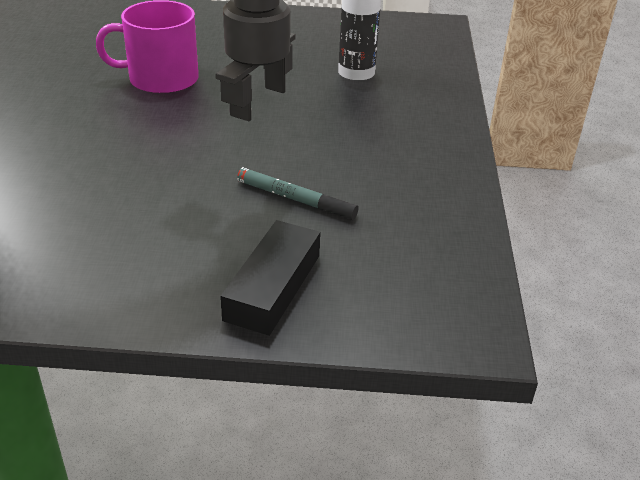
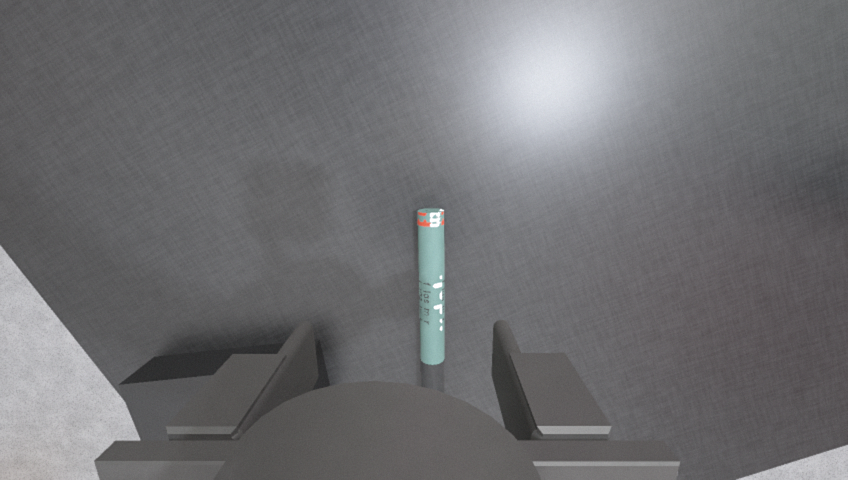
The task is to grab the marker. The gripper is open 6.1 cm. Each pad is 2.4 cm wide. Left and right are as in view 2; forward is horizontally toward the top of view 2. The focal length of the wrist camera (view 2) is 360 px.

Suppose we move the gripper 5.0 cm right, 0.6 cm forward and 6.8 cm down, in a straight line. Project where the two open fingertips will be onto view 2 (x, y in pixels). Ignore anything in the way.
(450, 268) and (567, 267)

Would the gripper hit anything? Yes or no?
No

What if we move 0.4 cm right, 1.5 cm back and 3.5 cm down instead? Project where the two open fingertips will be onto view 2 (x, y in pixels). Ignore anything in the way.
(351, 336) and (485, 335)

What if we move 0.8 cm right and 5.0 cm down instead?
(364, 292) and (491, 291)
